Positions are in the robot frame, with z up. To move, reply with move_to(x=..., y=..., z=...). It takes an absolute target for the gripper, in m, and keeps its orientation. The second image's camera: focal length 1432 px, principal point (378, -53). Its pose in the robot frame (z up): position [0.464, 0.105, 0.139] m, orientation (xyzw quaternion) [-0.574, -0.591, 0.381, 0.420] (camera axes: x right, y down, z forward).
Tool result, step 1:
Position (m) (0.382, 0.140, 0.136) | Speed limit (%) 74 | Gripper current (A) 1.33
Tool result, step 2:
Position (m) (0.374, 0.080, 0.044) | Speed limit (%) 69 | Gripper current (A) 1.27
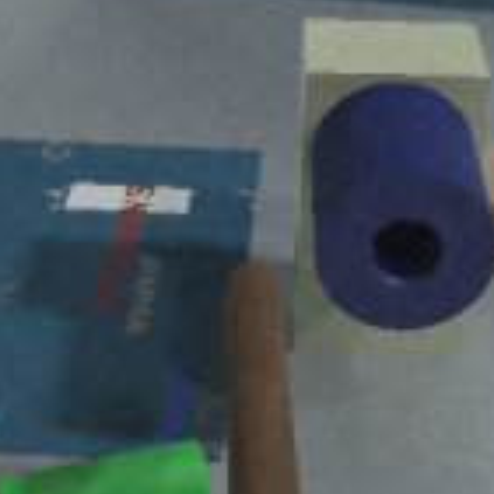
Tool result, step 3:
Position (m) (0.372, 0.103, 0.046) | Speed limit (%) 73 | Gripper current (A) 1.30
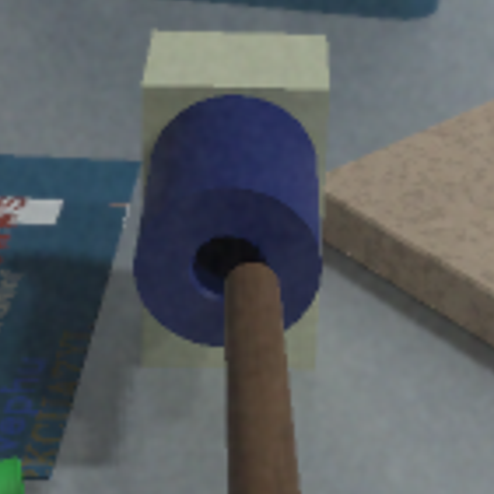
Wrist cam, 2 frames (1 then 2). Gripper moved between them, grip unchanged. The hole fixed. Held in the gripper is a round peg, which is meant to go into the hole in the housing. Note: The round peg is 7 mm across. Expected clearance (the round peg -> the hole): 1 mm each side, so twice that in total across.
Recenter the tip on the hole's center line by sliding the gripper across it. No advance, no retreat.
move_to(x=0.372, y=0.100, z=0.046)
